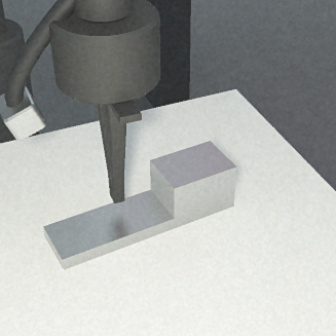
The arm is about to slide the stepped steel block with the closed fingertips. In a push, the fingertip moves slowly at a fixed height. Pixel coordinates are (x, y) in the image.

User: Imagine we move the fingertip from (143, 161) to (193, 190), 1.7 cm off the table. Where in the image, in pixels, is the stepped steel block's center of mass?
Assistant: (168, 196)

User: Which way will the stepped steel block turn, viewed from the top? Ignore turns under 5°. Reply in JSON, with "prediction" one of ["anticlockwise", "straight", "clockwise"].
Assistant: {"prediction": "clockwise"}
